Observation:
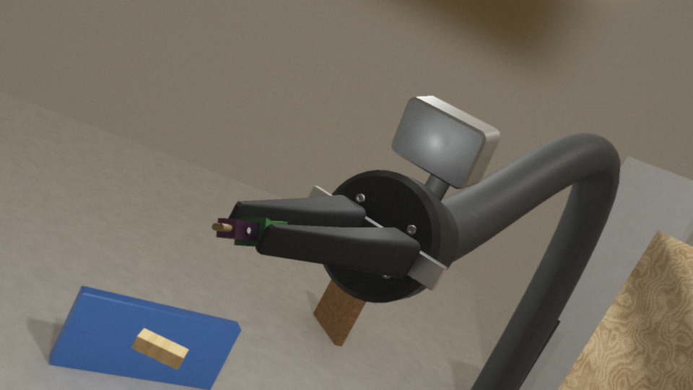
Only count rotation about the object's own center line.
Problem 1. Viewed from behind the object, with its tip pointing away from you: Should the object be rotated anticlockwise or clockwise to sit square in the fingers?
Anticlockwise
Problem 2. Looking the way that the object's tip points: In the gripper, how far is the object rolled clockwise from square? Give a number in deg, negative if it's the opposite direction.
+27
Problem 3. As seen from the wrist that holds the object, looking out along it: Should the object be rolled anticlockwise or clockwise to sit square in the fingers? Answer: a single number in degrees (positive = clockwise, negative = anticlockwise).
-27
